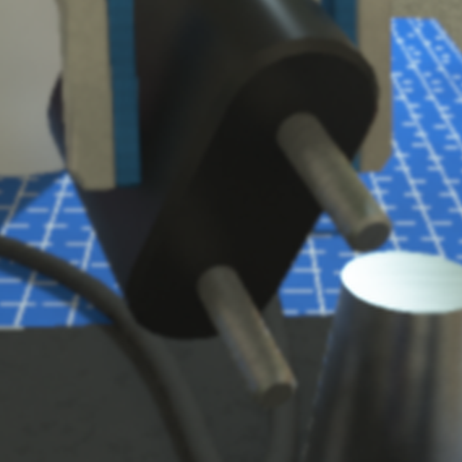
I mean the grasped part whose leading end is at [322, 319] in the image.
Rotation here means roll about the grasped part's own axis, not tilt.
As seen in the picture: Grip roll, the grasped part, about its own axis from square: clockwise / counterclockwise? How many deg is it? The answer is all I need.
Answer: Clockwise, 18°
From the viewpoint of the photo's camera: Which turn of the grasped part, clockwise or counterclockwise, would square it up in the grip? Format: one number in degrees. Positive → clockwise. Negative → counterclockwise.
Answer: -18
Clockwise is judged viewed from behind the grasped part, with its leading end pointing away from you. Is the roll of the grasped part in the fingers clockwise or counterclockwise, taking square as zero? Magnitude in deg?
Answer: Counterclockwise, 18°
